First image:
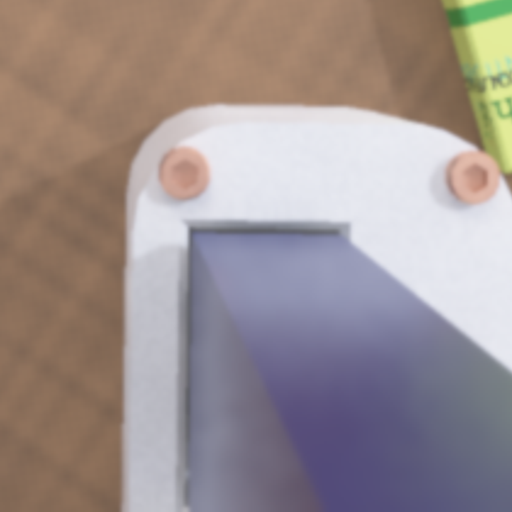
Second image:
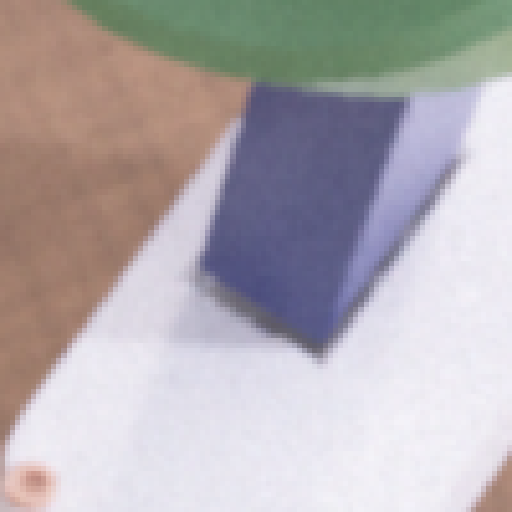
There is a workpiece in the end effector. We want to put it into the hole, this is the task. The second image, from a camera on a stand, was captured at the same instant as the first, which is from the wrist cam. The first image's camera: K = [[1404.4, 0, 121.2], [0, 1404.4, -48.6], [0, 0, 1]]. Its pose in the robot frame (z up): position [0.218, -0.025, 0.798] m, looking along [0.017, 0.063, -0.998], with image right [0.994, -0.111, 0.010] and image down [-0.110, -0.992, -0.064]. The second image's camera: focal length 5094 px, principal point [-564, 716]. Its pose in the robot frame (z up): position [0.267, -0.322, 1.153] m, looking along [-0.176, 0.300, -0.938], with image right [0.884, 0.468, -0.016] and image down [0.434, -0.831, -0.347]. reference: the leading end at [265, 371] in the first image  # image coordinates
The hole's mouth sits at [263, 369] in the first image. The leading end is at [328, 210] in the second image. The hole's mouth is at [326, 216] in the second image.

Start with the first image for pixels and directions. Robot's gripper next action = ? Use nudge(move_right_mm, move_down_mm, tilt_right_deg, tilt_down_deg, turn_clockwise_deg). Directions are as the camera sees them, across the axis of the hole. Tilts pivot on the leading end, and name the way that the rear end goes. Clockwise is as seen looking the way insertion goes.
nudge(0.0, 0.1, 0, 0, 0)
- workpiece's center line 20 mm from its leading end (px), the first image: [290, 421]
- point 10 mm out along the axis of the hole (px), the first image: [274, 392]
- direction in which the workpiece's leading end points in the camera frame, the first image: [-0.01, 0.06, 1.00]
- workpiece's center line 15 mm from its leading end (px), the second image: [349, 149]
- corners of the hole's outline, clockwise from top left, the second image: [333, 78], [461, 154], [319, 357], [189, 278]
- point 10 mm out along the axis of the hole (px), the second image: [339, 175]
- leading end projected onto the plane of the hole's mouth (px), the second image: [326, 215]
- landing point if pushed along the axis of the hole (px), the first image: [263, 368]

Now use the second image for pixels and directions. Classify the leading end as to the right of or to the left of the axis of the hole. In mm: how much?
0.0 mm

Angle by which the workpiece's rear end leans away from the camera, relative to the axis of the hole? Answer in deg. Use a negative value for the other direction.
0
